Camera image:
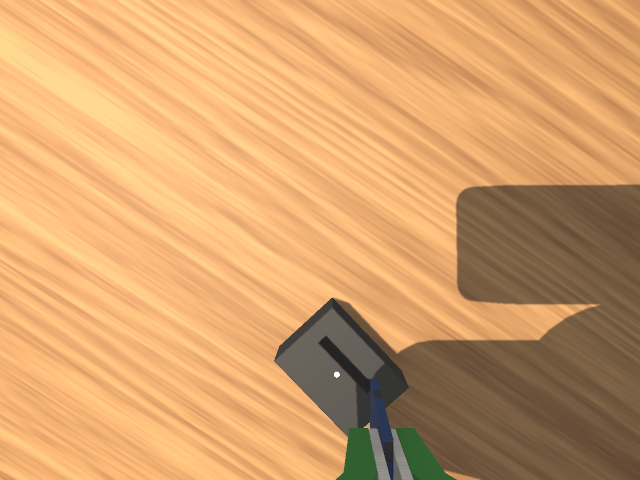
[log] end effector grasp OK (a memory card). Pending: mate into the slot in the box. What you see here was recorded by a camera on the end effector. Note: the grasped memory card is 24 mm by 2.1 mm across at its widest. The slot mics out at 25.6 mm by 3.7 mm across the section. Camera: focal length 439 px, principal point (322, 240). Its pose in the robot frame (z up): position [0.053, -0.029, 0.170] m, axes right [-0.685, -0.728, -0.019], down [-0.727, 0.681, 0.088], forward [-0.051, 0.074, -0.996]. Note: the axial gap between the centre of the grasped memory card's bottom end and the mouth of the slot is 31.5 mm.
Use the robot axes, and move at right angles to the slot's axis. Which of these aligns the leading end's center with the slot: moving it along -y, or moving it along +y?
+y
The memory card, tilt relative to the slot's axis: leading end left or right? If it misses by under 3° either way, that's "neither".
neither
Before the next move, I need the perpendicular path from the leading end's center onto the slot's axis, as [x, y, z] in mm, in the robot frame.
[7.7, 1.9, 0.0]
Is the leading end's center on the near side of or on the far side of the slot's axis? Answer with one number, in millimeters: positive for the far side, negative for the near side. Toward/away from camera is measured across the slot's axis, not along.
5
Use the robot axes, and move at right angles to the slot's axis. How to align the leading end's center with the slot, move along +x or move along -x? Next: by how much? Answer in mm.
8 mm +x
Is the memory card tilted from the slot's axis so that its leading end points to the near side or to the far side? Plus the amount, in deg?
0°
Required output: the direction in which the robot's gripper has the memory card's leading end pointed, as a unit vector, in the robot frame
[0.00, 0.00, -1.00]
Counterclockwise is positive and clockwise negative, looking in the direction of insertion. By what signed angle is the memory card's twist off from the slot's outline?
-43°
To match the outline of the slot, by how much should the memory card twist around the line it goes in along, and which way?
Anticlockwise, 43°.
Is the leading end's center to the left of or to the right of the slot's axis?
right
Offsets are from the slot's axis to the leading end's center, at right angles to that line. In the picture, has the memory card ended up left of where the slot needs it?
No
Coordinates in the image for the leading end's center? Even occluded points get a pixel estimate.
(373, 420)
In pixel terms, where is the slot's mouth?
(346, 365)
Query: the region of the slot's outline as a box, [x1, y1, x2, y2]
[318, 336, 374, 393]
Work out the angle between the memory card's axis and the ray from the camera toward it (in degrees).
28
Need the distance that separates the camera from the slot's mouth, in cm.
16.4 cm
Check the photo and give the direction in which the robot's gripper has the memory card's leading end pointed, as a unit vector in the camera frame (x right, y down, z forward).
[0.02, -0.09, 1.00]
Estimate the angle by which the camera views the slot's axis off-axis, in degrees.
21
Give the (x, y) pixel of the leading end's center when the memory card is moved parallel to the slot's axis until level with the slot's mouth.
(365, 376)
